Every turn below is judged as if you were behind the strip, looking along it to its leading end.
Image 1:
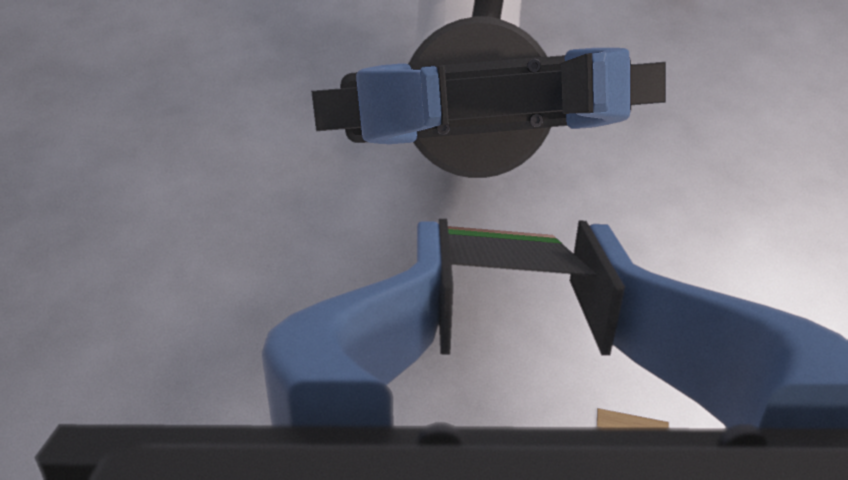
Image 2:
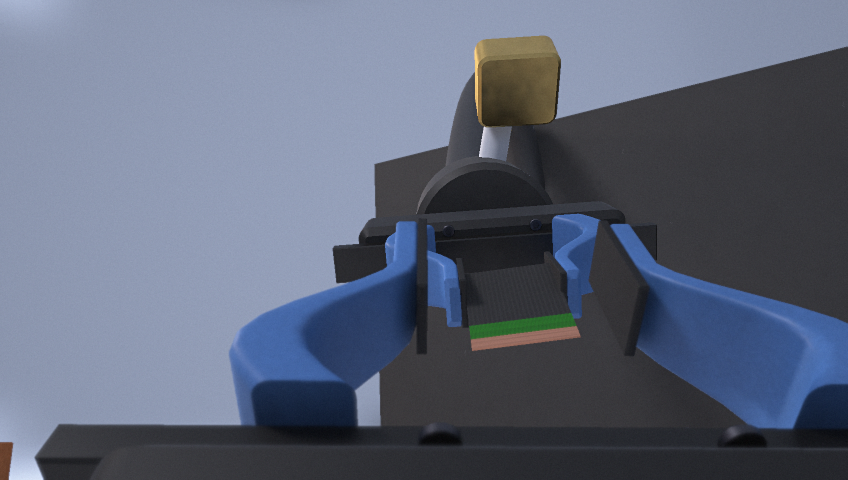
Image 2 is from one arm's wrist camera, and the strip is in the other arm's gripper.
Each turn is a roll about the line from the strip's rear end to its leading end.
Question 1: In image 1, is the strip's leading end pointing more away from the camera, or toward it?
away
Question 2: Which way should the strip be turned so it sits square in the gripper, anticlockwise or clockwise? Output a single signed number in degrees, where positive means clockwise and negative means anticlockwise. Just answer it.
-4
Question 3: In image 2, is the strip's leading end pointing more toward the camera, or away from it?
toward
